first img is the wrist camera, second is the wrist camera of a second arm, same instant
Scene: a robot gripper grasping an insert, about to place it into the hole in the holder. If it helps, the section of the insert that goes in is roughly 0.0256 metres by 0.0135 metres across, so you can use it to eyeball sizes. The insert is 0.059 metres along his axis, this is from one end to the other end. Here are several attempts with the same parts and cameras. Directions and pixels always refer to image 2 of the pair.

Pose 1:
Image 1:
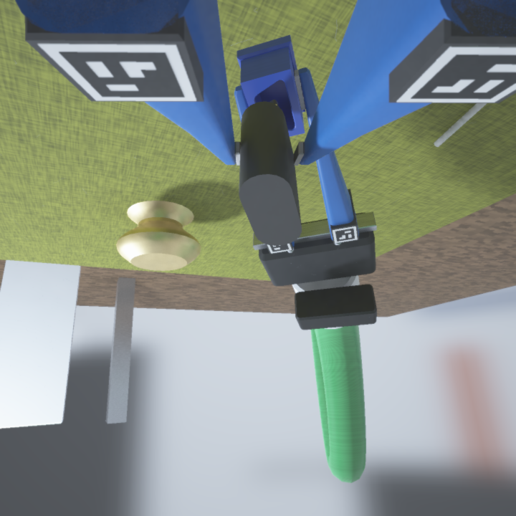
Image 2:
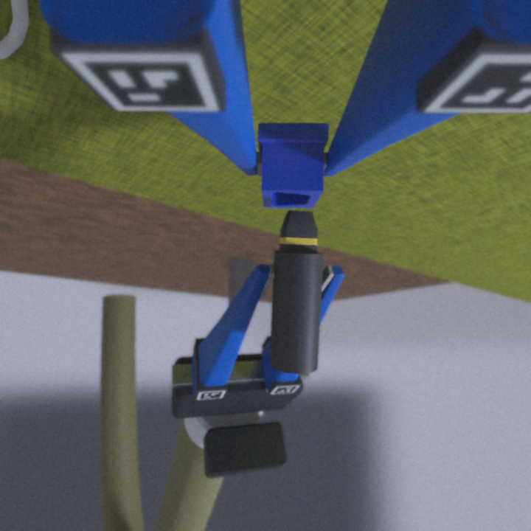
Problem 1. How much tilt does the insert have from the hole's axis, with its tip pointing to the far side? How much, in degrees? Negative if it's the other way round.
-5
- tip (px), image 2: (299, 212)
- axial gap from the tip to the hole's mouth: 5.0 mm

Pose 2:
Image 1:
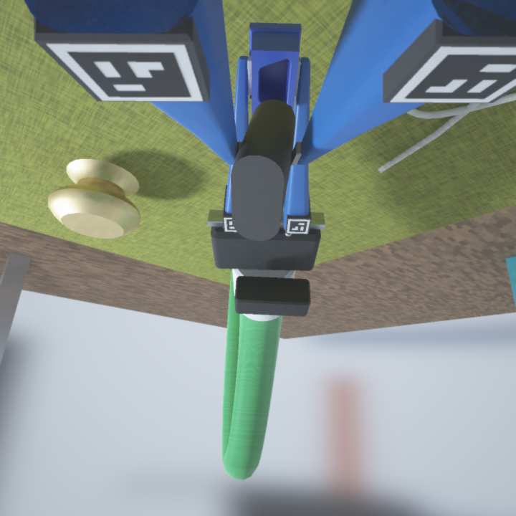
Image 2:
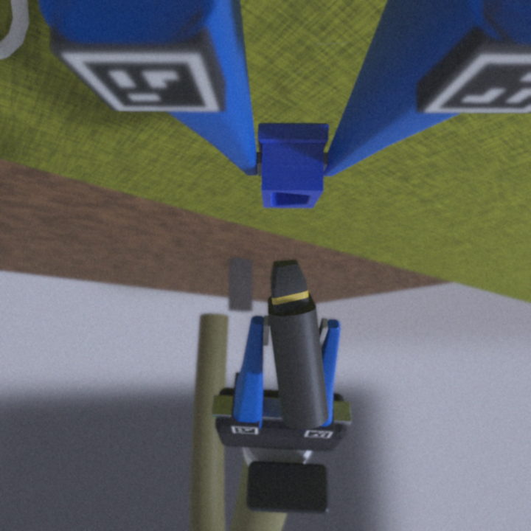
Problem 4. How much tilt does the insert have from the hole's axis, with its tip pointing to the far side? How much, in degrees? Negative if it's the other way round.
-11
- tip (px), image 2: (285, 262)
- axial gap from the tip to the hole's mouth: 25.3 mm

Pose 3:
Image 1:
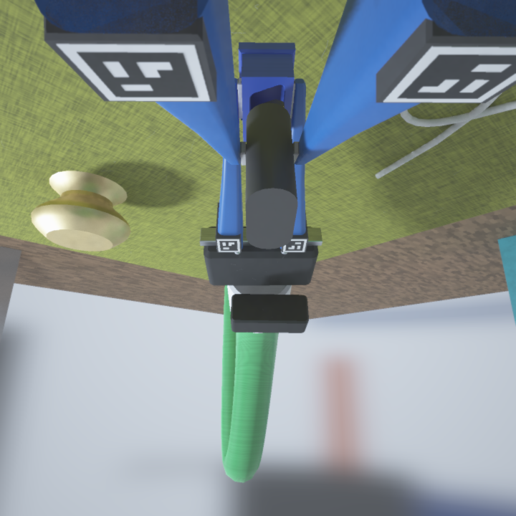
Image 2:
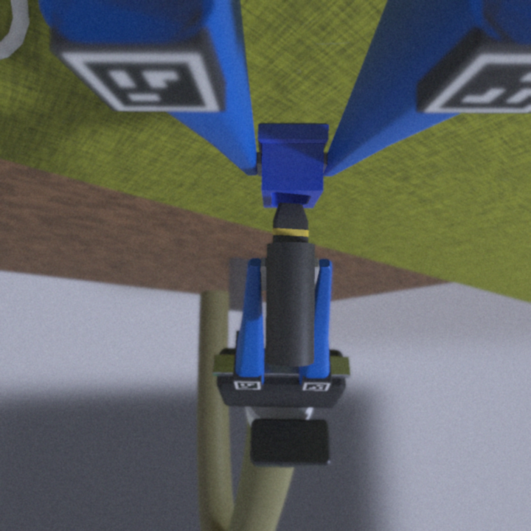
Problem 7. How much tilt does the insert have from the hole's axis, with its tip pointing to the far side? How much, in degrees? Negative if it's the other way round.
0
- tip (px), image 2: (289, 207)
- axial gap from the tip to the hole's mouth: 2.8 mm

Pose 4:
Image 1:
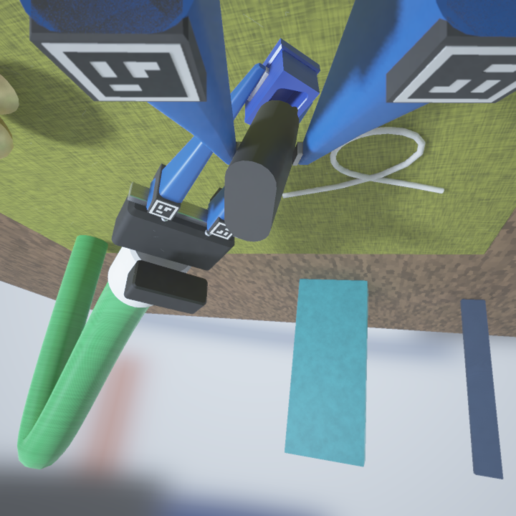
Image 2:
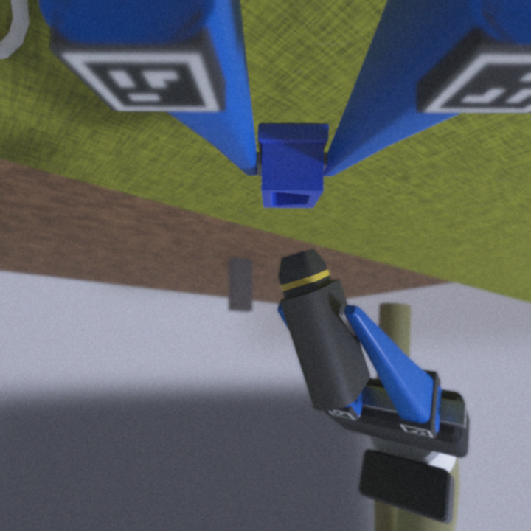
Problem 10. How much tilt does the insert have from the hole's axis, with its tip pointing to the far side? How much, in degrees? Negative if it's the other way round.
-2
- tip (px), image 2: (299, 252)
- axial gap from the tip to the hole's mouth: 20.6 mm

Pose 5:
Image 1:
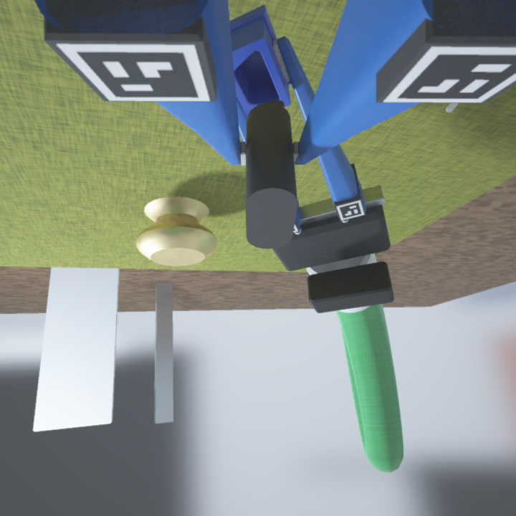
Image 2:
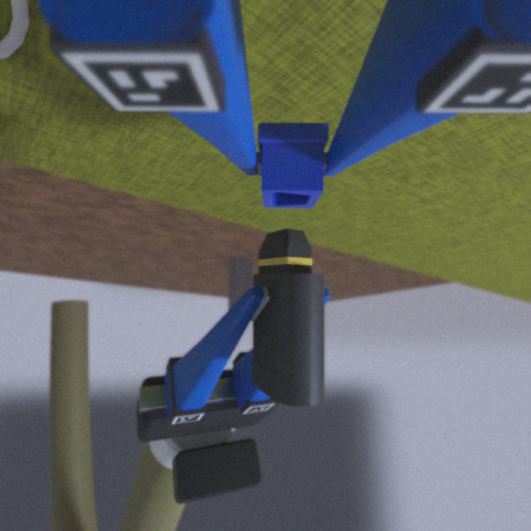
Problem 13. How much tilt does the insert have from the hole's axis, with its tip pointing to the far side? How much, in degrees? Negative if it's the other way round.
0
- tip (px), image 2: (286, 231)
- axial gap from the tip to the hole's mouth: 13.8 mm

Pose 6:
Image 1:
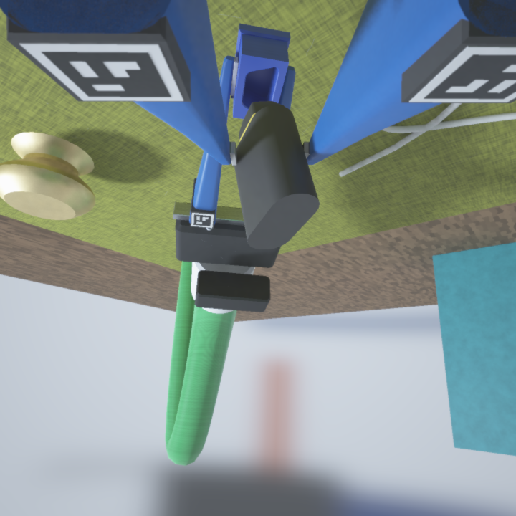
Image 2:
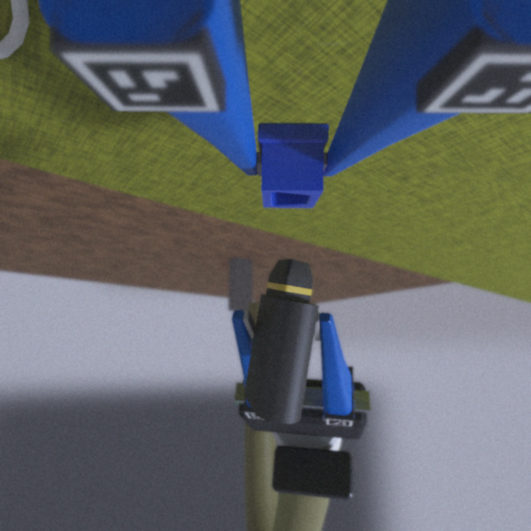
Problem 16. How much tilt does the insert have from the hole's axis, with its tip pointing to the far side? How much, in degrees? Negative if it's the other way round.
+2
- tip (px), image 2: (294, 261)
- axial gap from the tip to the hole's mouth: 24.3 mm
